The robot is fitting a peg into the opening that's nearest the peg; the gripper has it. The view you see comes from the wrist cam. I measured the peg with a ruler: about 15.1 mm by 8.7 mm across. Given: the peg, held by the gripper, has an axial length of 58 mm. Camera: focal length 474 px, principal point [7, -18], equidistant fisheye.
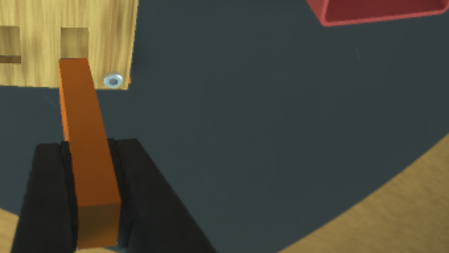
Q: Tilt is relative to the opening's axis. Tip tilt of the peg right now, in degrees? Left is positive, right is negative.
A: +7°
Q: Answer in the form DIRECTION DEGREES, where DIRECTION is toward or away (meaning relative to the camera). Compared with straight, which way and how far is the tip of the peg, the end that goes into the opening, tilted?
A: away 9
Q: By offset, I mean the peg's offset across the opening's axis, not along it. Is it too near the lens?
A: No
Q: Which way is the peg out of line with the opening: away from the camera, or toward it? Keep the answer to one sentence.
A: It is out of line away from the camera.
